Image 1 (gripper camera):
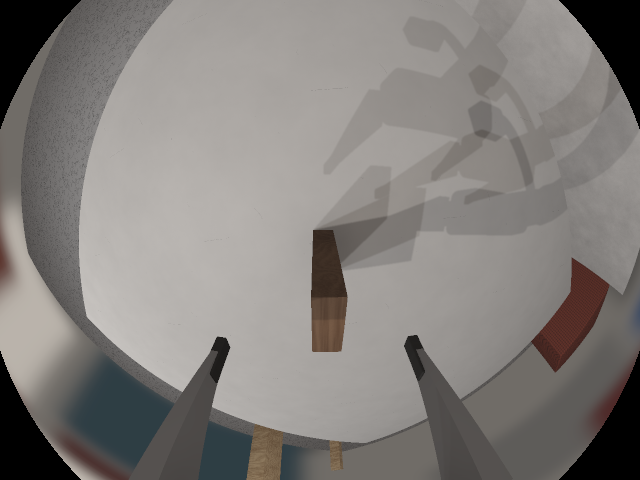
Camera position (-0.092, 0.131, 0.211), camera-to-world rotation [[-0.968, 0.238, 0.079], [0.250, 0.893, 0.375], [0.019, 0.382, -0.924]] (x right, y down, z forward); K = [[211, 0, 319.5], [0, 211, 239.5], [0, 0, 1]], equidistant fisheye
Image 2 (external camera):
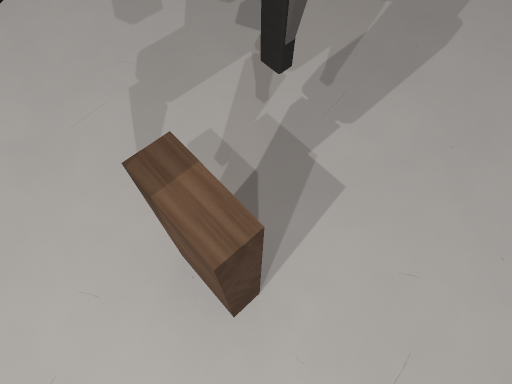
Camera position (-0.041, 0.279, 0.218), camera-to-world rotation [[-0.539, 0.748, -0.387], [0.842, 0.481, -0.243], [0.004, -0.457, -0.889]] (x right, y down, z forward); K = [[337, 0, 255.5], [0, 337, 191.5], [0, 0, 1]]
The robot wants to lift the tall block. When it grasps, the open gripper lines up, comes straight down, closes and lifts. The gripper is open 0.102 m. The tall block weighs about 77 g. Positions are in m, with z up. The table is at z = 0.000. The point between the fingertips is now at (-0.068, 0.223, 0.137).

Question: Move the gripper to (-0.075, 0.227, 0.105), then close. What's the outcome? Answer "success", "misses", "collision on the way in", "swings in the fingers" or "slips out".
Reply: success

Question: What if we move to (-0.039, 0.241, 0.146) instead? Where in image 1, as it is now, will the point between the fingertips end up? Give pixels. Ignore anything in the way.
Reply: (277, 381)

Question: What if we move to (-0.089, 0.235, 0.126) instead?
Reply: (354, 339)
